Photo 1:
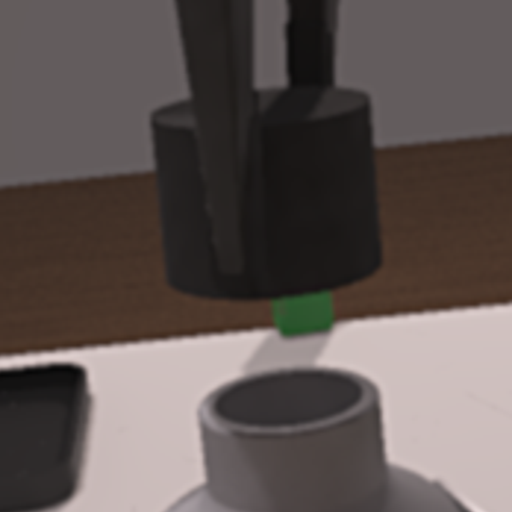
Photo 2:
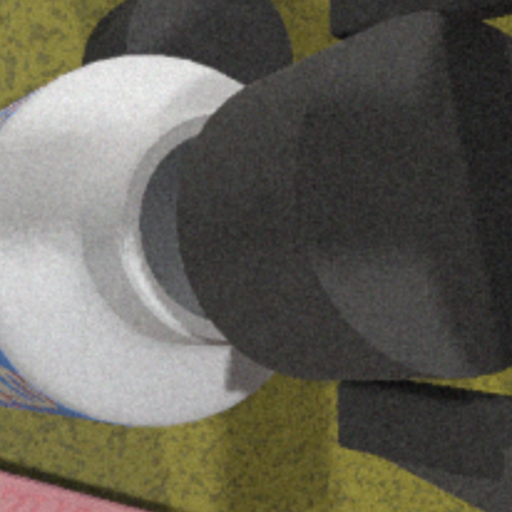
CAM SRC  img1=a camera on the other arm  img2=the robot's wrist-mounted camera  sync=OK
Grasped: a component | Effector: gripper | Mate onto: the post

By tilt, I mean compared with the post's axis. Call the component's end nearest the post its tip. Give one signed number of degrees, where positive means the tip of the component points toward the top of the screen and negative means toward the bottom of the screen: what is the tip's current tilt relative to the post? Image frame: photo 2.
-2
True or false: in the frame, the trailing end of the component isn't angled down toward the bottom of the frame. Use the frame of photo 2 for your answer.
True
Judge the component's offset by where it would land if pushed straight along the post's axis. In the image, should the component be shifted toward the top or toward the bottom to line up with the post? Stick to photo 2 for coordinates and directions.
Toward the top
